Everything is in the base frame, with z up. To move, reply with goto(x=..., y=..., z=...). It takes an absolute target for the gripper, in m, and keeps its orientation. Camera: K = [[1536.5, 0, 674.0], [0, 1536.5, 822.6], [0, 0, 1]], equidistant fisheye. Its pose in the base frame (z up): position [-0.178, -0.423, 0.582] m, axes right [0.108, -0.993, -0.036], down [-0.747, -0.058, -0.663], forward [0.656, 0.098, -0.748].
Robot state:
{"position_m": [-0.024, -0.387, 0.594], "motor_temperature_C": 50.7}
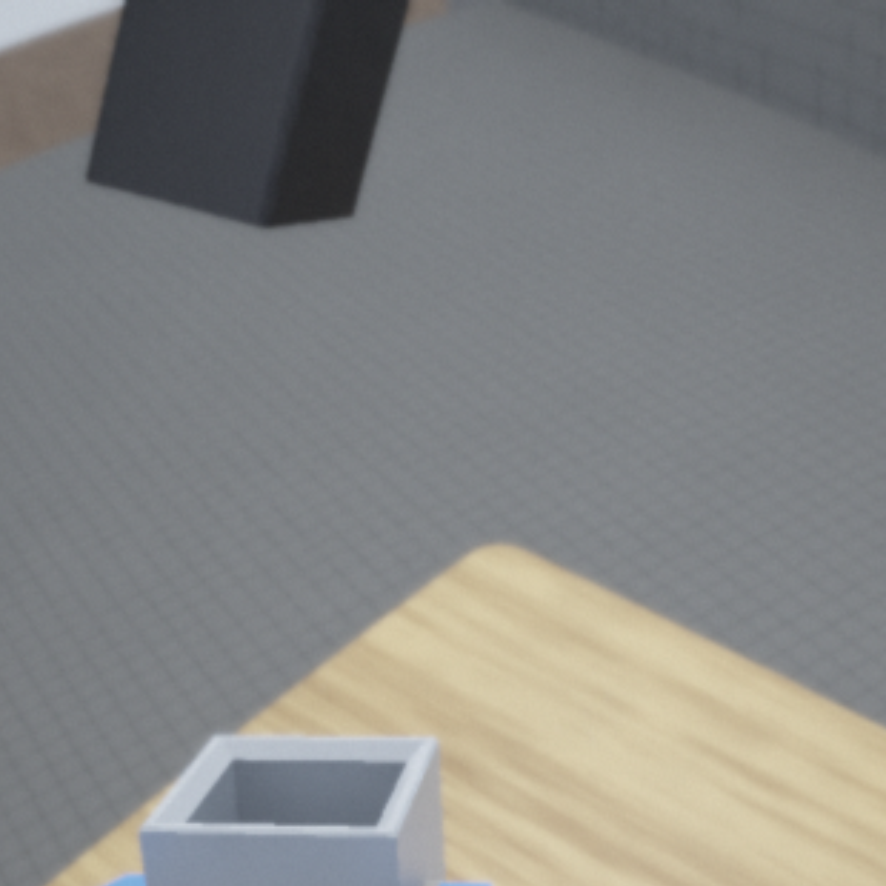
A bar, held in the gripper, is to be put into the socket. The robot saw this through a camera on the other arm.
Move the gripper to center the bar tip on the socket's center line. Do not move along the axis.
goto(x=-0.021, y=-0.390, z=0.593)
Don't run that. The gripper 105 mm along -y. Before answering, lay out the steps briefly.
Now at [-0.024, -0.387, 0.594]
Move by [0.000, -0.105, 0.000]
x: -0.024 + 0.000 = -0.024
y: -0.387 - 0.105 = -0.492
z: 0.594 + 0.000 = 0.594
Answer: goto(x=-0.024, y=-0.492, z=0.594)
